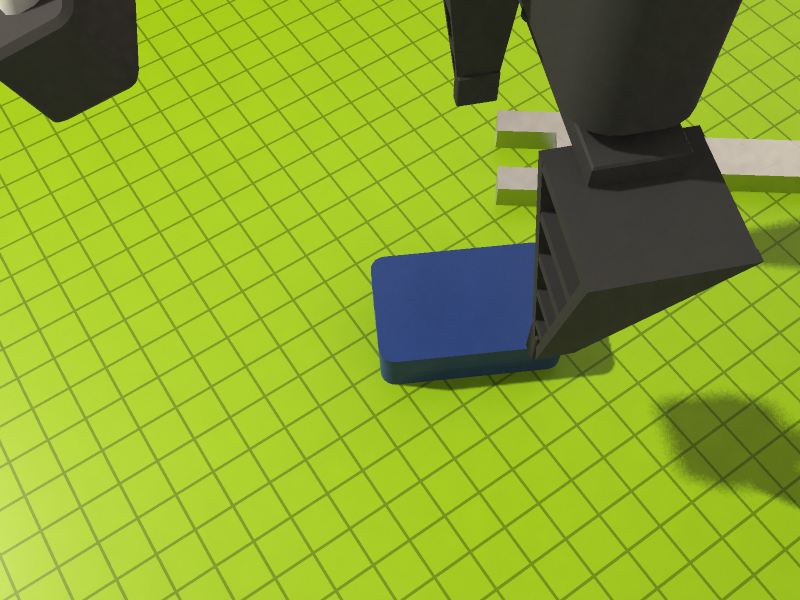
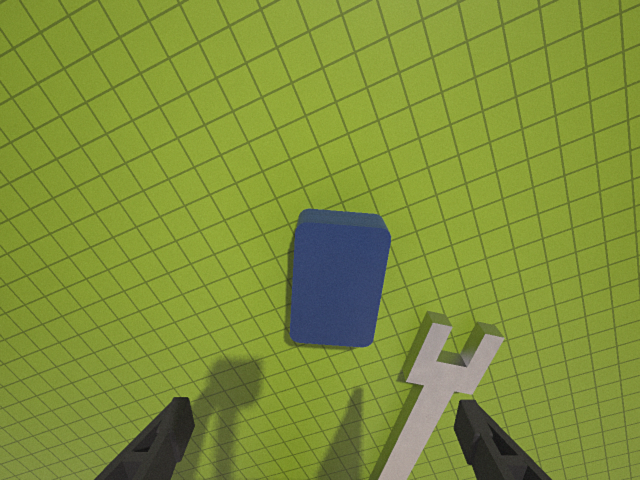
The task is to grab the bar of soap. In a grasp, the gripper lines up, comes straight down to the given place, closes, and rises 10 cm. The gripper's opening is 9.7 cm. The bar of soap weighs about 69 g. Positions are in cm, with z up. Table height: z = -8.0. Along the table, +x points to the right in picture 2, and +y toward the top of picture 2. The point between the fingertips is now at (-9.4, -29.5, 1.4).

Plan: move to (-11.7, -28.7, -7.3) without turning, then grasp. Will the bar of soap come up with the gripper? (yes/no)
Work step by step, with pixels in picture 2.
Open fingertips: (204, 276) and (366, 276)
Their height above the table: 0.7 cm
Way in: a finger hits the bar of soap at (370, 300).
Answer: no
